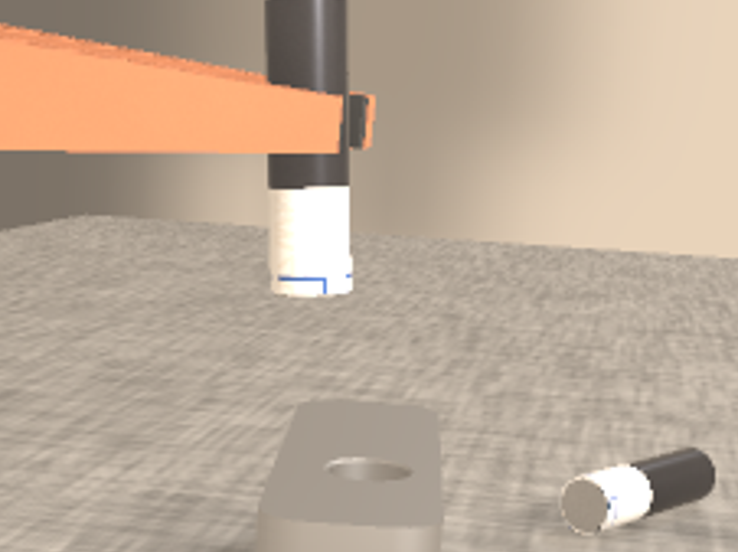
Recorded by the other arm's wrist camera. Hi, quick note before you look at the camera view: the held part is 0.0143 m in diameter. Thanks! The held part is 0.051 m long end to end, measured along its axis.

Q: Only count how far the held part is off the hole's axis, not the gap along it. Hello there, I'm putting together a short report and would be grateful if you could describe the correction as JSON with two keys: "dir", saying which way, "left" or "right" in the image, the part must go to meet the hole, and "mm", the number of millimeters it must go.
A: {"dir": "right", "mm": 13}

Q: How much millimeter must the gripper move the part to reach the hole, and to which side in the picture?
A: 13 mm to the right

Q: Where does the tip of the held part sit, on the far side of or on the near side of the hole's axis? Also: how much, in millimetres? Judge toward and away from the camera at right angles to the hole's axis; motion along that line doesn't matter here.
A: Can't tell exactly from this view: probably between 19 mm to the near side and 8 mm to the near side. I'd look again from closer, or from another side.

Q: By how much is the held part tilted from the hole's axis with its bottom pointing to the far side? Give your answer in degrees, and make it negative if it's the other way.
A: -3
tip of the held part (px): (310, 293)
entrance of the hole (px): (368, 469)
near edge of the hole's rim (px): (369, 480)
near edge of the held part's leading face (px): (309, 297)
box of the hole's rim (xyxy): [327, 458, 409, 480]
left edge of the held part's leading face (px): (270, 294)
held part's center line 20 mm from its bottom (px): (308, 178)
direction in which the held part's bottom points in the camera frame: [0.02, 0.97, 0.25]
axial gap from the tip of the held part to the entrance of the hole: 35 mm
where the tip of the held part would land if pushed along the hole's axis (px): (301, 482)
